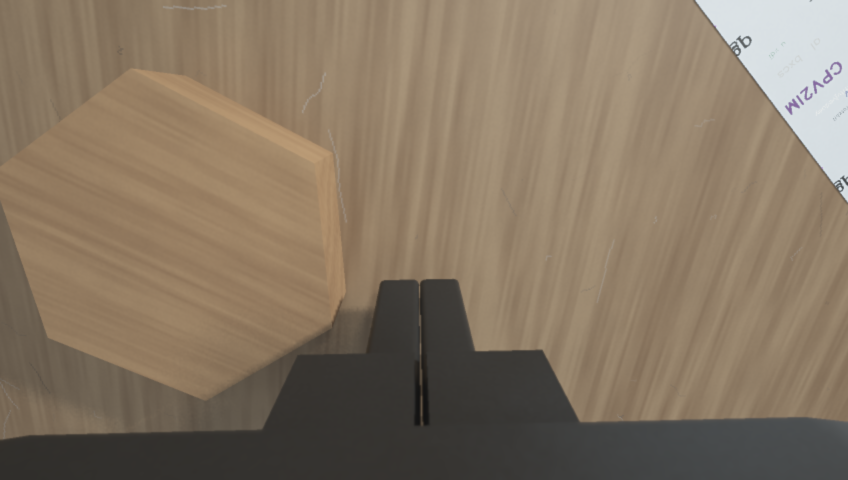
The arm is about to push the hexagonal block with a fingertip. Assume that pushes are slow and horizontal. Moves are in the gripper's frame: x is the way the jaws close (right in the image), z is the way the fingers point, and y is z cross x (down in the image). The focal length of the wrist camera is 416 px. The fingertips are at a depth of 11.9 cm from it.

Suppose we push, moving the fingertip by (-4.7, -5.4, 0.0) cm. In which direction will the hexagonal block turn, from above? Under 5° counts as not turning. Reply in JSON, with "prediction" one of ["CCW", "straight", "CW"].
{"prediction": "CCW"}

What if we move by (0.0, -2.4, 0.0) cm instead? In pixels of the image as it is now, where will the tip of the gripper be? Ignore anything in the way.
(418, 235)

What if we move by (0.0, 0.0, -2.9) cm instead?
(421, 379)
